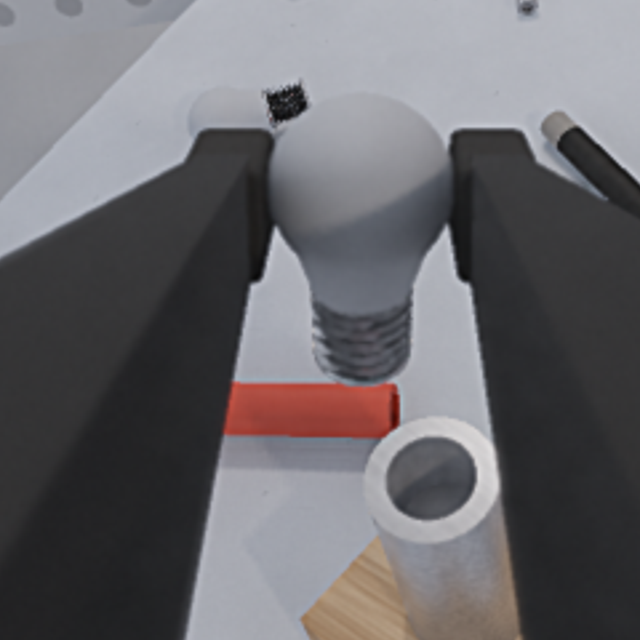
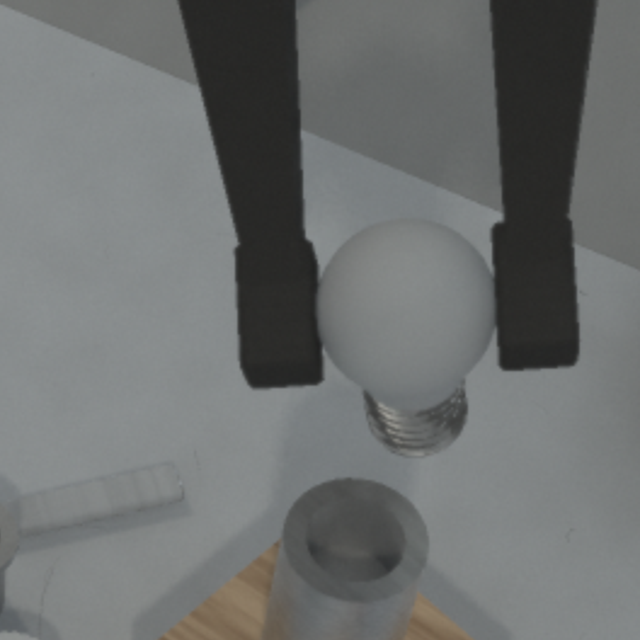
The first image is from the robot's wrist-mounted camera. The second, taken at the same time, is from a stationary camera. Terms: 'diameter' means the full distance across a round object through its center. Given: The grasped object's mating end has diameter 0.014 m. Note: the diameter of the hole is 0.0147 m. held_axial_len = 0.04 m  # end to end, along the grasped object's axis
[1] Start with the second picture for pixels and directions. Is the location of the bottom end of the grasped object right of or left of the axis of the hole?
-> Right
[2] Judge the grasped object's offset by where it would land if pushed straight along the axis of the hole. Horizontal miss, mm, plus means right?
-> 4 mm
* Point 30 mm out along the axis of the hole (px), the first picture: (396, 357)
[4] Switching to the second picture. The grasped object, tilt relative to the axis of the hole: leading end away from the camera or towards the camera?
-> Away
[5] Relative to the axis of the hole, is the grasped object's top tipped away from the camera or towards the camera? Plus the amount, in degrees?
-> Towards, 8°
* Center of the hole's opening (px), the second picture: (355, 539)
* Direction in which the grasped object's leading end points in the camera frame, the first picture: [0.00, 0.85, 0.53]
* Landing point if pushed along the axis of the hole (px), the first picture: (404, 482)
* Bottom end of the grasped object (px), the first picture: (362, 351)
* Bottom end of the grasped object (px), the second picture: (417, 415)
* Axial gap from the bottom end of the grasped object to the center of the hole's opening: 33 mm
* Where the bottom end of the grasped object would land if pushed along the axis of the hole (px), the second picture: (384, 538)
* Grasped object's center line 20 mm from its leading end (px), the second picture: (409, 342)
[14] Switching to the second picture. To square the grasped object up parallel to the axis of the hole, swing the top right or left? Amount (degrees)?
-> Right, 10°
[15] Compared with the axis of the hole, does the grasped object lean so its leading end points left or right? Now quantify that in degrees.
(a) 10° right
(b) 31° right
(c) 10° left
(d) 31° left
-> a
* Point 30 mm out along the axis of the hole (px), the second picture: (383, 427)
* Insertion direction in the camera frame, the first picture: [0.19, 0.78, 0.59]
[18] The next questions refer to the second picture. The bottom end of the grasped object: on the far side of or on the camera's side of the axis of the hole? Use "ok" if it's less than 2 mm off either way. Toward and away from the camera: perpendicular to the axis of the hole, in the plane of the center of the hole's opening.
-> ok
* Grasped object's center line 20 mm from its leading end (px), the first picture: (361, 240)
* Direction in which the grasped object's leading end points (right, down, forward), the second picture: [0.22, 0.43, 0.88]
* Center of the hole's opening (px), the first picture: (430, 476)
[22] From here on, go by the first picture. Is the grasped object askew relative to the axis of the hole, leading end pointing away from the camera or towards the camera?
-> Towards
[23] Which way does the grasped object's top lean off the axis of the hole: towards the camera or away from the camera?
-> Away
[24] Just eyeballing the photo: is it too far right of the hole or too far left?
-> It's too far left.
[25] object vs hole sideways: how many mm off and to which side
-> 4 mm, left
